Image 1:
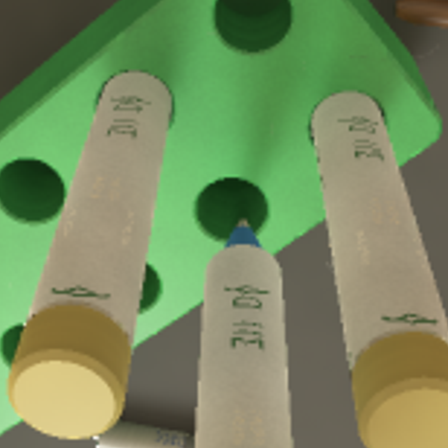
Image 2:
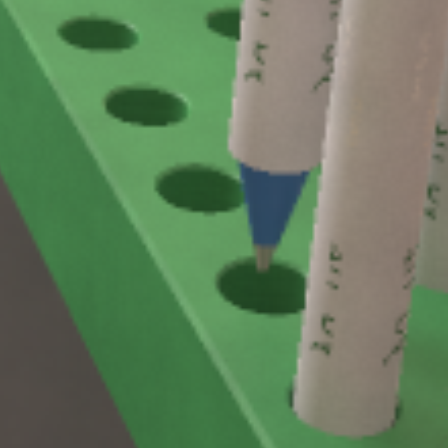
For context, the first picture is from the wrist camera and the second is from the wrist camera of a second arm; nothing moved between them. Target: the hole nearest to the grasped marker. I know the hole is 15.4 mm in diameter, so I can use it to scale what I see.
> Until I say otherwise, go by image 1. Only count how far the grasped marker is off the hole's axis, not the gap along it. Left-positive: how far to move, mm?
2.4 mm
